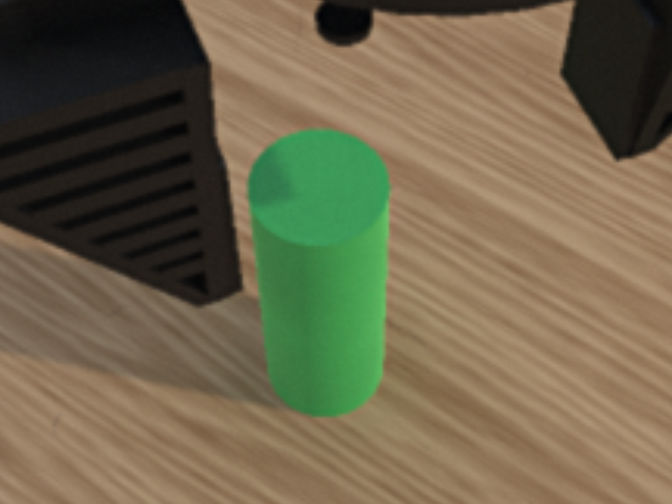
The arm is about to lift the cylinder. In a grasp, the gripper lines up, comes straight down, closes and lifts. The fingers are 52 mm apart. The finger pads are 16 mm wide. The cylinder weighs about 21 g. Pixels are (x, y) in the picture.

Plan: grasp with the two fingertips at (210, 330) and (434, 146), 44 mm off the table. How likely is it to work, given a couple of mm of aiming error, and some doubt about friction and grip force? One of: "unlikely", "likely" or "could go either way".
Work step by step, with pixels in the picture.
Way in: clear.
The fingers overlap it by 17 mm from their tips.
Width at the pads: 22 mm
Once gripped, the pads press on it head-on.
Weight: about 21 g
Center of mass: (322, 284), 0 mm horizontally from the middle of where it's gripped
The pads can hold that.
Answer: likely
